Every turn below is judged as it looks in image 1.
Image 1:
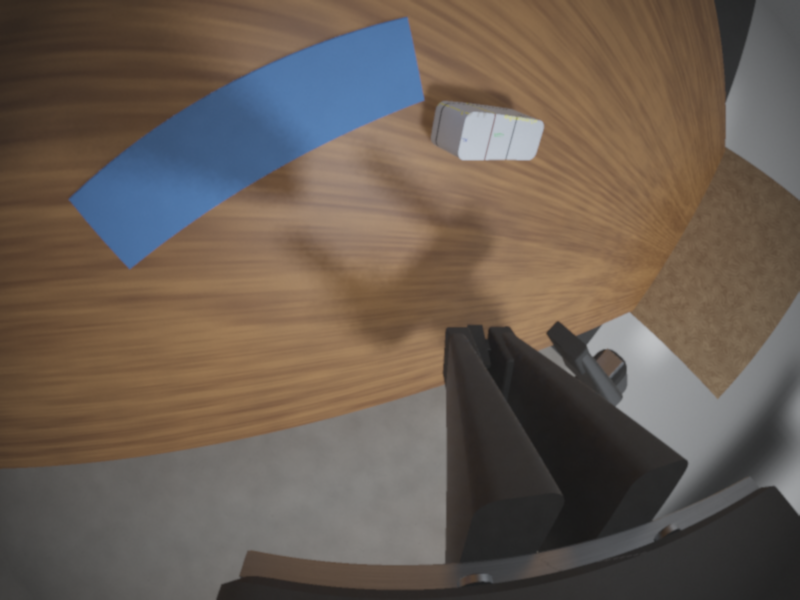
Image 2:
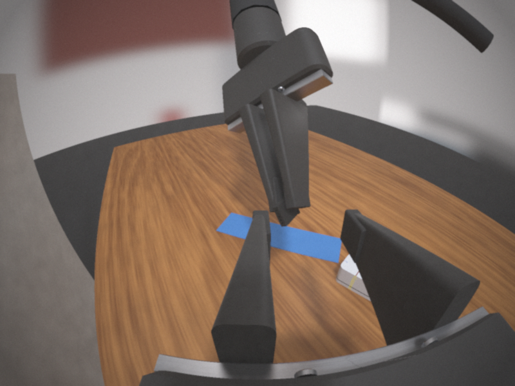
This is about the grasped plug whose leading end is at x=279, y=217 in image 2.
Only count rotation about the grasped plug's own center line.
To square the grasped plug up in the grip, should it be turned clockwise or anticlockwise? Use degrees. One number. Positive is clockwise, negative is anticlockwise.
1
